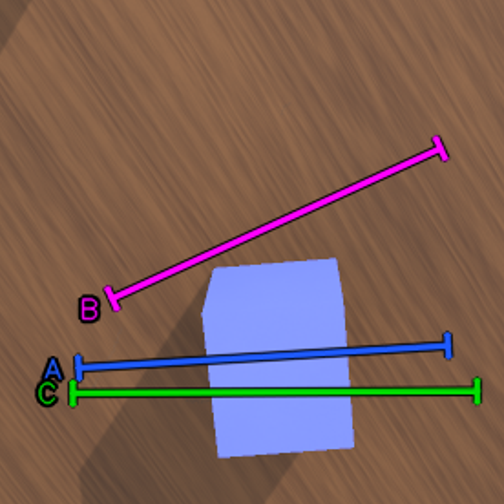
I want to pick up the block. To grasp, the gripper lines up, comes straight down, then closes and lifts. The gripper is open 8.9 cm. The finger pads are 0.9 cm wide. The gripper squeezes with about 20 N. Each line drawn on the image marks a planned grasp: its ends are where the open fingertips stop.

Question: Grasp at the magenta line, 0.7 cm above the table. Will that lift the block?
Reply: No
